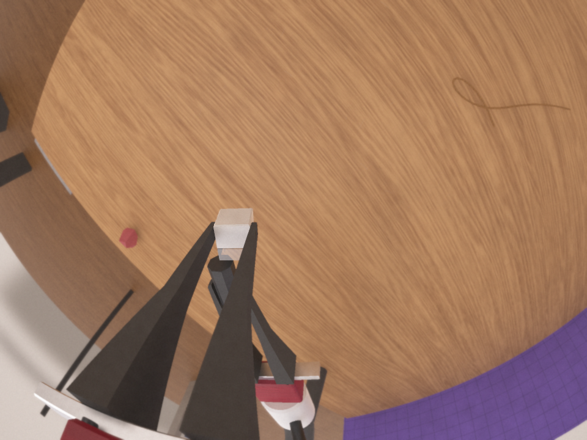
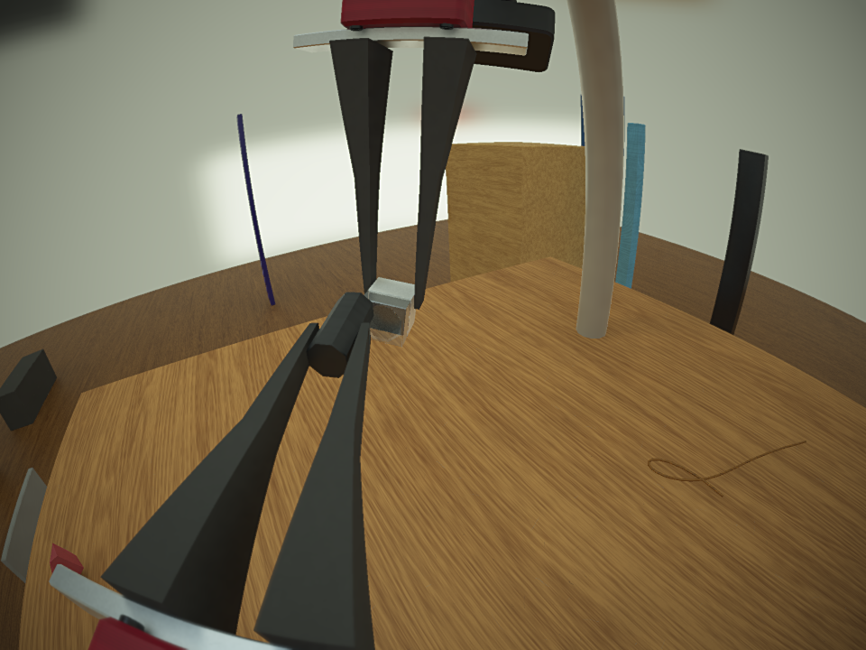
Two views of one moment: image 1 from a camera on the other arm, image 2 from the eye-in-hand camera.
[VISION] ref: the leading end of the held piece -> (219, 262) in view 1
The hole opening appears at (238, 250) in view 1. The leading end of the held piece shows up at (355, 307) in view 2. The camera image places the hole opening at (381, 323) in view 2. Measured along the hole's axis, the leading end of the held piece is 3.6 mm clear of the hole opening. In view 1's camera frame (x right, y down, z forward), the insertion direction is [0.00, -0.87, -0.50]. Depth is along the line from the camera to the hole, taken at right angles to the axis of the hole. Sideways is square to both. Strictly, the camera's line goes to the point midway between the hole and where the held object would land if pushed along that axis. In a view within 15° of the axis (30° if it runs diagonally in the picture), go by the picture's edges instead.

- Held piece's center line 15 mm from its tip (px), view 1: (225, 280)
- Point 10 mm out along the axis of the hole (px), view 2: (374, 335)
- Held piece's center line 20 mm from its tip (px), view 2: (340, 335)
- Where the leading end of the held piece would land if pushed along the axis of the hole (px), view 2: (358, 303)
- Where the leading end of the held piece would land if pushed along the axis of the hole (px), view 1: (219, 258)
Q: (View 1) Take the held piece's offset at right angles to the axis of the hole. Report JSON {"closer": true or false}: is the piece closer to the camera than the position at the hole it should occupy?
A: {"closer": true}
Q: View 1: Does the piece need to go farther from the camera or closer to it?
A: Farther from the camera, by 4.4 mm.
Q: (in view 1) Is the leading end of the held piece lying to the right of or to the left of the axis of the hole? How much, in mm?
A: 12.2 mm left
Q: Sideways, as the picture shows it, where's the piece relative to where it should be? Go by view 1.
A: Too far left
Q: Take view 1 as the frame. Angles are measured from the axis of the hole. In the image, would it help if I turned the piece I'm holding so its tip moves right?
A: Yes
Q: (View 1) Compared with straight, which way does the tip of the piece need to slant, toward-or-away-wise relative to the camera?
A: Away from the camera
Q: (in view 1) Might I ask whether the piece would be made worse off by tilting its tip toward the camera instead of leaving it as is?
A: Yes
